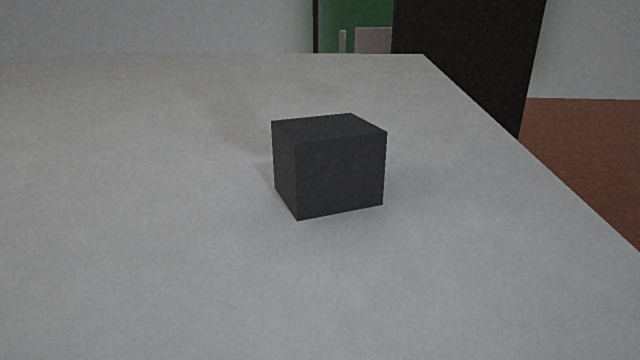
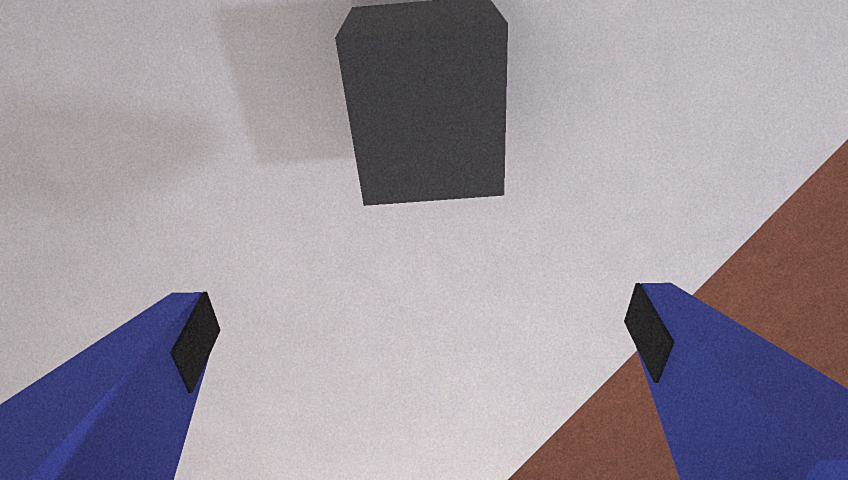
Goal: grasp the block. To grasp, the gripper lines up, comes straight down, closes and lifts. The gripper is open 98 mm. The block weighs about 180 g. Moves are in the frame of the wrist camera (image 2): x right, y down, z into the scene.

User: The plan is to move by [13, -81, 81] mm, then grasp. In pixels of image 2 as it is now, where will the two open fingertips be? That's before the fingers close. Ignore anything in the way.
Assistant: [333, 79] and [577, 75]

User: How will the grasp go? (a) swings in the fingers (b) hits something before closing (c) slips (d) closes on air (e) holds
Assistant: e

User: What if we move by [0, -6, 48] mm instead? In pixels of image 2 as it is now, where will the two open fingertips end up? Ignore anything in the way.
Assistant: [275, 272] and [569, 266]
